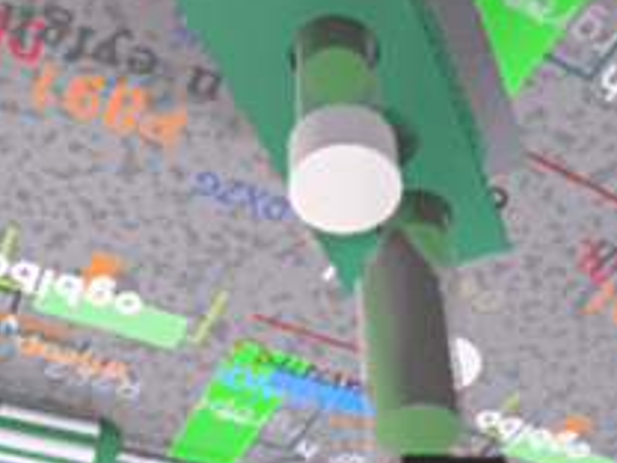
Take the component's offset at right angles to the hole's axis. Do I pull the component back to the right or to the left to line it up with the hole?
left

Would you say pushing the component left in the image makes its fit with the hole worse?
No

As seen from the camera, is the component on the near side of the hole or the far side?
near
